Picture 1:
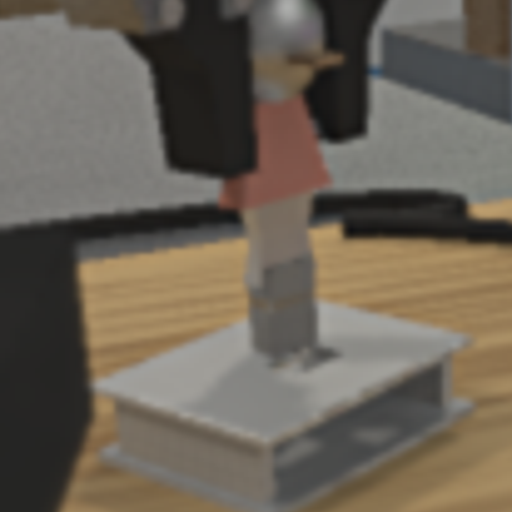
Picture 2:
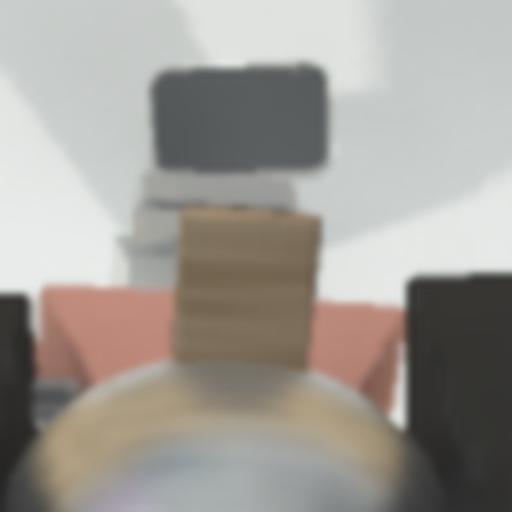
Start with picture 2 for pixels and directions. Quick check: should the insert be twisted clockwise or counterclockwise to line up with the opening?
counterclockwise
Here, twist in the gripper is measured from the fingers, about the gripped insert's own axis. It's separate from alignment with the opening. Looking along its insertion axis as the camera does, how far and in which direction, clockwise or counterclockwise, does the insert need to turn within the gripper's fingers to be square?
It needs to turn 6° counterclockwise in the fingers.
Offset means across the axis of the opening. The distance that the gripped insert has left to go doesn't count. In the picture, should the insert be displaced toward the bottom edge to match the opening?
No
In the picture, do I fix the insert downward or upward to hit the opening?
Fix it upward in the picture.
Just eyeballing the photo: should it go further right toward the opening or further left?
It should go further right.
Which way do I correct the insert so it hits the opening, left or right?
right
